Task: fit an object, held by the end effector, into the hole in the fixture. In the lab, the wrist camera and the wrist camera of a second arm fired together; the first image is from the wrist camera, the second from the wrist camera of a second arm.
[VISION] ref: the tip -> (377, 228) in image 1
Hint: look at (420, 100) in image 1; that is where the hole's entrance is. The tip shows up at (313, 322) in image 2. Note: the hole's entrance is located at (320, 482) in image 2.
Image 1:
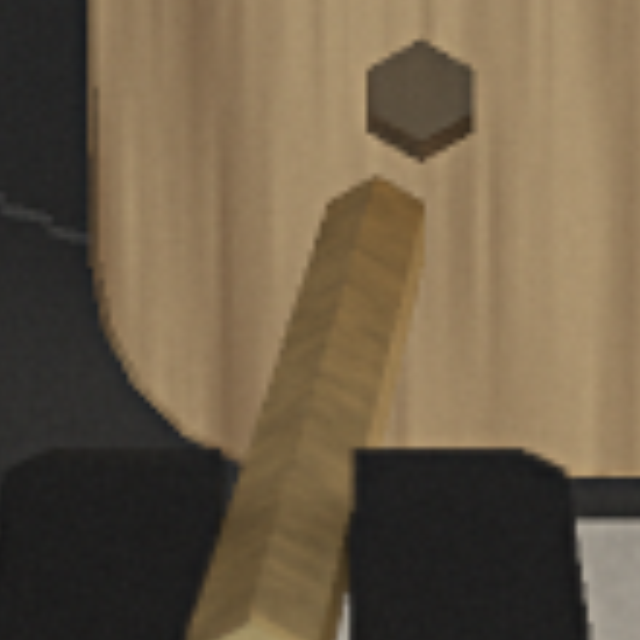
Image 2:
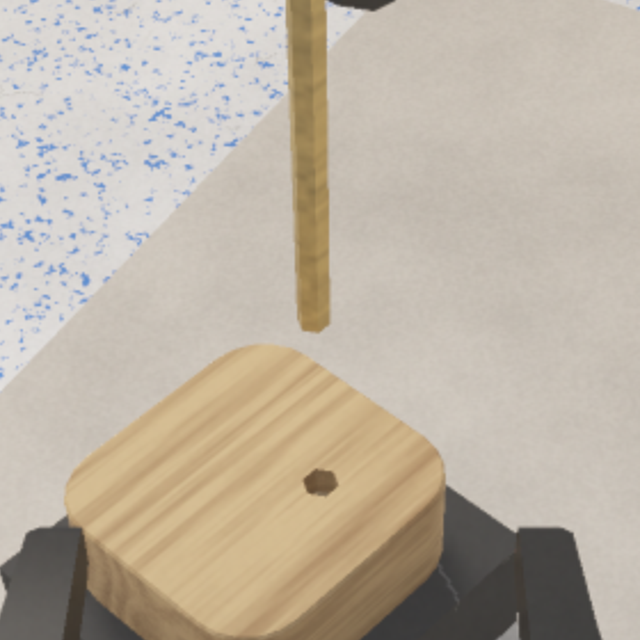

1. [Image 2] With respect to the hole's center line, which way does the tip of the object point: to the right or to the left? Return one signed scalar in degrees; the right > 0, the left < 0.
-1
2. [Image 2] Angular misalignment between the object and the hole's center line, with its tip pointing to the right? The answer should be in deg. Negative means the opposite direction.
-1
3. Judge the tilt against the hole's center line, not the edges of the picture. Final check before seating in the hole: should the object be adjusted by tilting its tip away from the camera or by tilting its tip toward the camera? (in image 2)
It should be adjusted by tilting its tip 2° toward the camera.
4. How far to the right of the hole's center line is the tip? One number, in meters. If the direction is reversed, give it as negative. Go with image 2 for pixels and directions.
0.0001
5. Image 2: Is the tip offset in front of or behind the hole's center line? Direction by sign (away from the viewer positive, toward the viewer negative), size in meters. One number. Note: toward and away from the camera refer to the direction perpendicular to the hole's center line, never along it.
-0.0014
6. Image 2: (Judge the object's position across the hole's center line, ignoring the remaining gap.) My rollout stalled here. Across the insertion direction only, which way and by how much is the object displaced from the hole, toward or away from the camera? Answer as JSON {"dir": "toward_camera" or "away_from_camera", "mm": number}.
{"dir": "toward_camera", "mm": 1.4}
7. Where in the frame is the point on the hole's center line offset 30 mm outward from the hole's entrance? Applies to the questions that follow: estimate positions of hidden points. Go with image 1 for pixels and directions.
(411, 291)
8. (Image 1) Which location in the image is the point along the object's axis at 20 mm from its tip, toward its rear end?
(337, 372)
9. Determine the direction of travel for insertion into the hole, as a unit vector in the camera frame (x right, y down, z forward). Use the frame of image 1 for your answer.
[0.00, -0.26, 0.97]
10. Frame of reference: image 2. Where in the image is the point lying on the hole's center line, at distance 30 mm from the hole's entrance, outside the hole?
(310, 277)
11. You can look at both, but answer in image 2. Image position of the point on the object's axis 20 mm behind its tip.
(309, 159)
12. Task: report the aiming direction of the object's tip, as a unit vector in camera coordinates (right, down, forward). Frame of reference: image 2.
[0.00, 0.56, 0.83]
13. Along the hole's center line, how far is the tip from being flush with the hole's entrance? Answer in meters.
0.0255 m
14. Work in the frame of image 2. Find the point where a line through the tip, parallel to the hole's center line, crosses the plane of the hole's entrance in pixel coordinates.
(321, 492)
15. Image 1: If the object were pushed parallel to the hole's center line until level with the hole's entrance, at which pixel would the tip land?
(388, 73)
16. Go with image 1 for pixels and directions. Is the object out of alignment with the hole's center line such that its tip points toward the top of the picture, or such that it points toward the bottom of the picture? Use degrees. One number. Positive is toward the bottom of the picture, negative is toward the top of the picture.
1
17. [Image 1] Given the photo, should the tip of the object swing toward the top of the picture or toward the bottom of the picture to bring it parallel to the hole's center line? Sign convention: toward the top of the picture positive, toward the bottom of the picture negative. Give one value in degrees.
1
